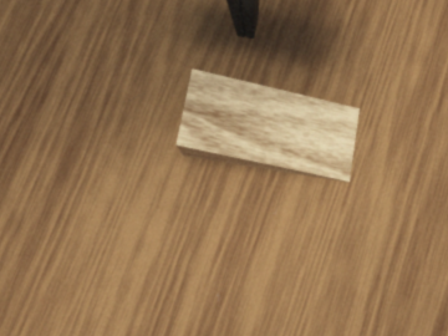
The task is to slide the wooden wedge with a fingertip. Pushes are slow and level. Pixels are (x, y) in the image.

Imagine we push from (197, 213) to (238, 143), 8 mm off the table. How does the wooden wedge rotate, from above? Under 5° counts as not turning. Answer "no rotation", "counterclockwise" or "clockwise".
no rotation
